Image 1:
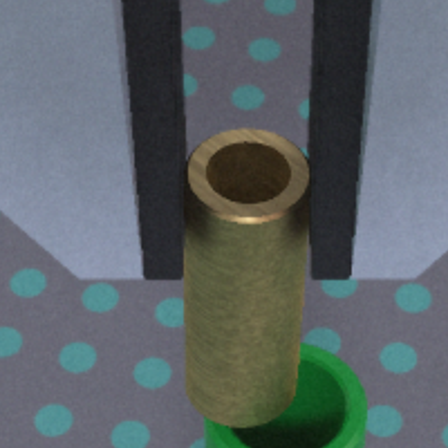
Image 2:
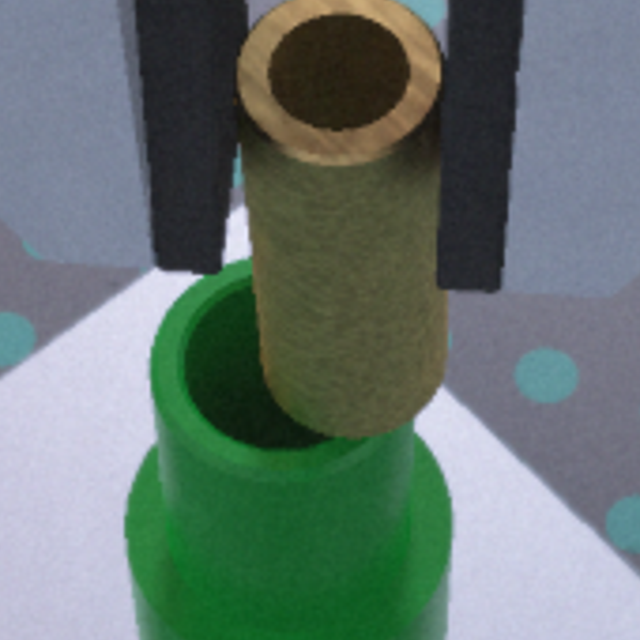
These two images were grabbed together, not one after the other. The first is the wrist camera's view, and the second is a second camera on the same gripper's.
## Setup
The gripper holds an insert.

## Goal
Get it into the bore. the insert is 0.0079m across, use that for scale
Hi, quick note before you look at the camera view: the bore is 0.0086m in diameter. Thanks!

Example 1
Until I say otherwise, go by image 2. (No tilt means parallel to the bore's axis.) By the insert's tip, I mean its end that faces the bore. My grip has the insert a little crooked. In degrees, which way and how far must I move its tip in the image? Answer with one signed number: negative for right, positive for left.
1.6°
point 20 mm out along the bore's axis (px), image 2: (272, 89)
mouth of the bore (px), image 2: (282, 360)
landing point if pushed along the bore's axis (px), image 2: (354, 378)
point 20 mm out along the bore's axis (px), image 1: (291, 222)
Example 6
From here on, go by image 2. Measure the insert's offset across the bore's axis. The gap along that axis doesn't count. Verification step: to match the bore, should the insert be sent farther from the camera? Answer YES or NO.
YES
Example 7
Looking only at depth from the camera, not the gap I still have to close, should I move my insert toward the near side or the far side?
Toward the far side.
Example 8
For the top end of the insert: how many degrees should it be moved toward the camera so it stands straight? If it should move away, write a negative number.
-1.7°
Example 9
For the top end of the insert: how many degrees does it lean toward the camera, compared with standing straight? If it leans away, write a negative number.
+1.7°
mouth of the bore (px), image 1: (285, 403)
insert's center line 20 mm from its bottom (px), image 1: (247, 187)
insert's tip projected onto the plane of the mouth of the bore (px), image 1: (240, 396)
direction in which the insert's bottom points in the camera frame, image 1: [-0.02, 0.63, 0.78]
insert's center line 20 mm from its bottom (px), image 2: (340, 92)
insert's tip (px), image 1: (240, 381)
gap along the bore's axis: 1.9 mm
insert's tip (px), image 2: (354, 356)
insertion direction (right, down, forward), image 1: [0.00, 0.61, 0.80]
